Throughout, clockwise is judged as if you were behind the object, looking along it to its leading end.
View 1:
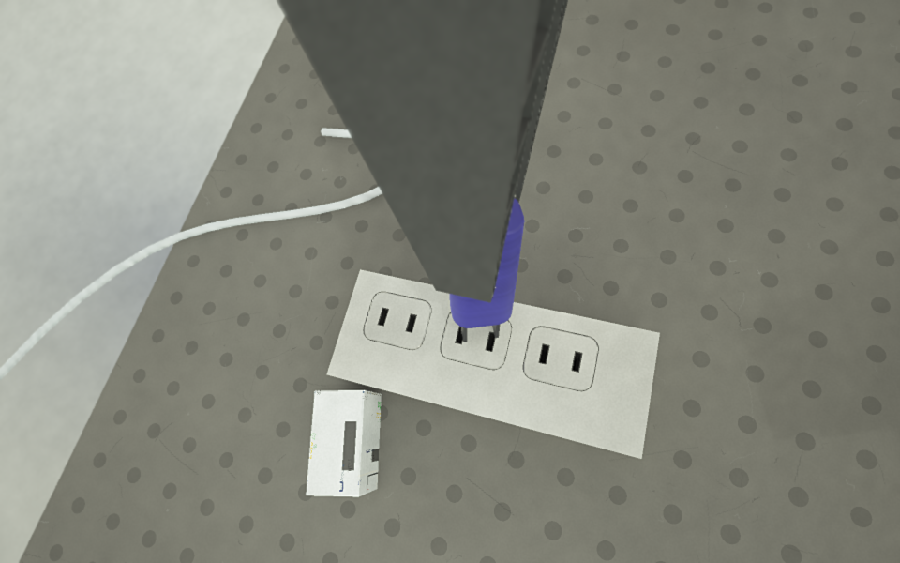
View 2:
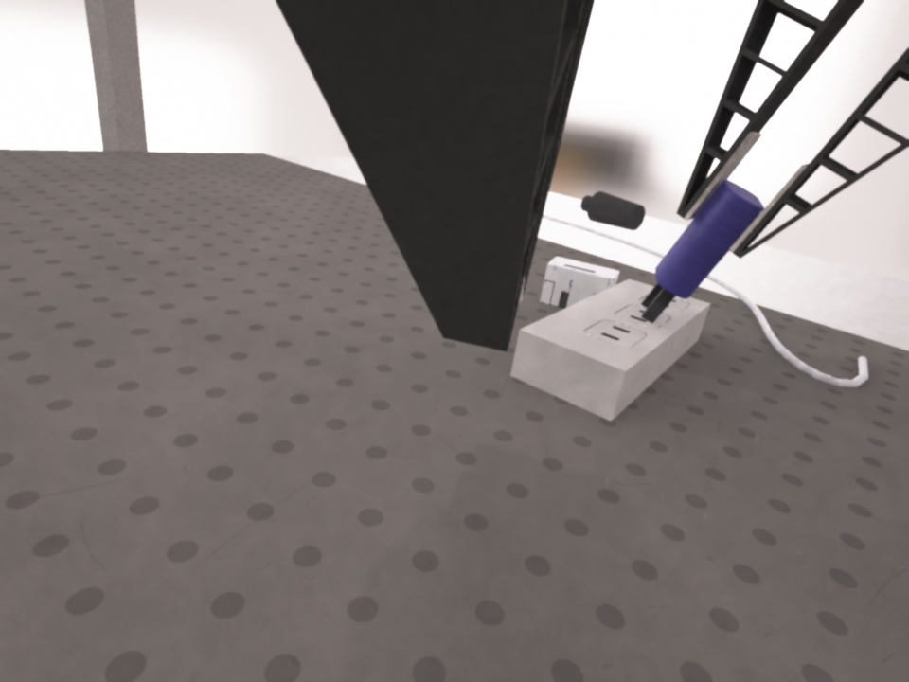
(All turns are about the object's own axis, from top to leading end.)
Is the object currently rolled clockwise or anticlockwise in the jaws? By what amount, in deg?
anticlockwise, 24.7°

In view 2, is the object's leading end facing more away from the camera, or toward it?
away

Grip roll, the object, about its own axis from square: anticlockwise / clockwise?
anticlockwise
